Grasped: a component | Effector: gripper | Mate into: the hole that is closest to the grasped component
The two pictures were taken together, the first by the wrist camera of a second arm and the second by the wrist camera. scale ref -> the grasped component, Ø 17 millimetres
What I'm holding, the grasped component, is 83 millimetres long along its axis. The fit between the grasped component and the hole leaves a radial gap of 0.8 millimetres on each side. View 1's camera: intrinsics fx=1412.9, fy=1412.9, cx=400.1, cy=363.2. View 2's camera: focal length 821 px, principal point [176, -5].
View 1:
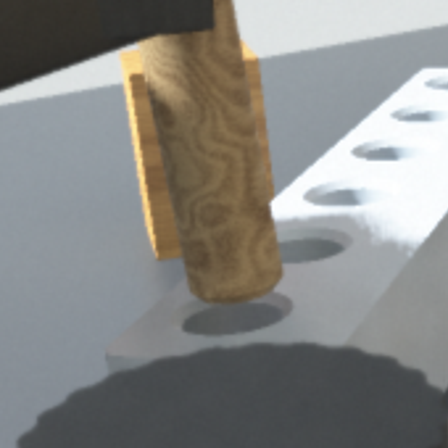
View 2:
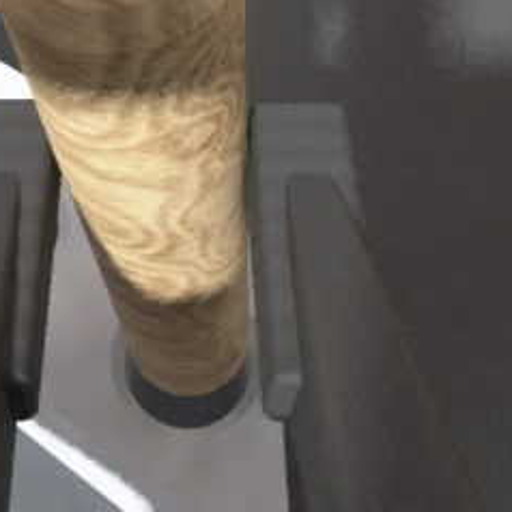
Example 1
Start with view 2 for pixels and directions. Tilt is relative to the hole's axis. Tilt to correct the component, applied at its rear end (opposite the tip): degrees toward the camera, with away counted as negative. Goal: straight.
-3°
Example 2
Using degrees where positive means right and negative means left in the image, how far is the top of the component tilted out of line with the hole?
-4°
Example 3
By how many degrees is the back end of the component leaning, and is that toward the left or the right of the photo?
4°, toward the left.
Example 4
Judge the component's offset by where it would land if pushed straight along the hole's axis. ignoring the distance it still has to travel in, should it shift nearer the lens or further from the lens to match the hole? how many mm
nearer the lens, 1.6 mm
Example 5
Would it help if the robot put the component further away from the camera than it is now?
No
